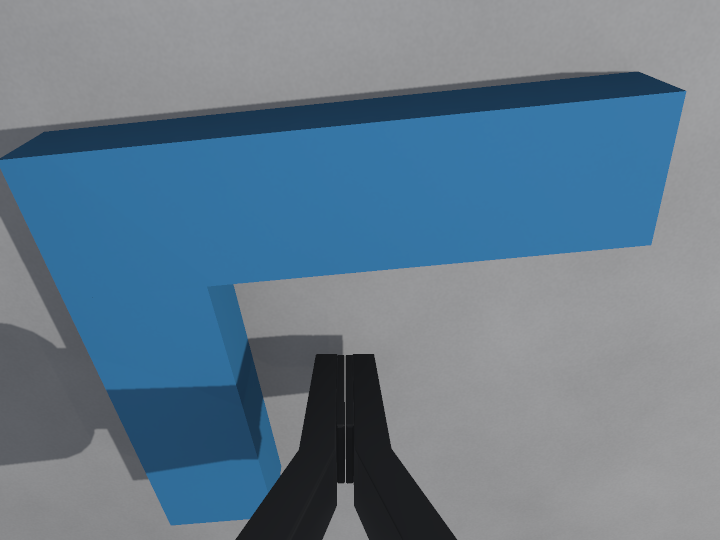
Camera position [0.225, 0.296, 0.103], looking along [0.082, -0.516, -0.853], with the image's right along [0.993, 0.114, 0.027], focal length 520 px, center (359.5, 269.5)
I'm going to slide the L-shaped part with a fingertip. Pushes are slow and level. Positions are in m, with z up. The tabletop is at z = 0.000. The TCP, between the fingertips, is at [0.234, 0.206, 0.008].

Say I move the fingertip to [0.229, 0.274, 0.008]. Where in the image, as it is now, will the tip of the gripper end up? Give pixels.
[354, 99]

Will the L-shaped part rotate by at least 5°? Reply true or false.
true

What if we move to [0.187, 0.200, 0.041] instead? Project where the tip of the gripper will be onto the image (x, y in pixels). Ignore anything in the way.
[97, 511]
